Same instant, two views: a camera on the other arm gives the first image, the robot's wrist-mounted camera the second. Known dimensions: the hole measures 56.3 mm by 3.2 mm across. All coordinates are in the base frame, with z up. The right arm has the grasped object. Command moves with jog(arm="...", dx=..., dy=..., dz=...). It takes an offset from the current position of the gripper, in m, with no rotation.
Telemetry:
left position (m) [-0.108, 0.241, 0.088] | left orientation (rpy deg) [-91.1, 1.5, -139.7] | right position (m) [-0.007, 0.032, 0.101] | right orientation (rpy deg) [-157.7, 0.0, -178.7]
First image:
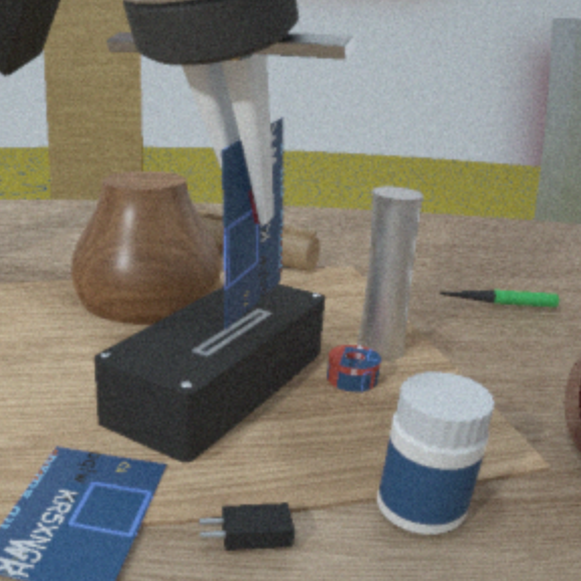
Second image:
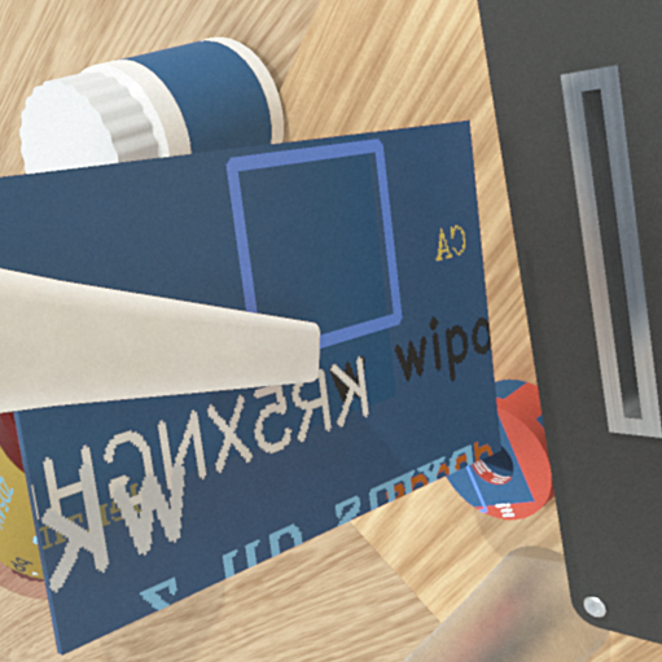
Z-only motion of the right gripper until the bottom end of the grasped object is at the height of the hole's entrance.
jog(arm="right", dx=0.000, dy=0.000, dz=-0.019)
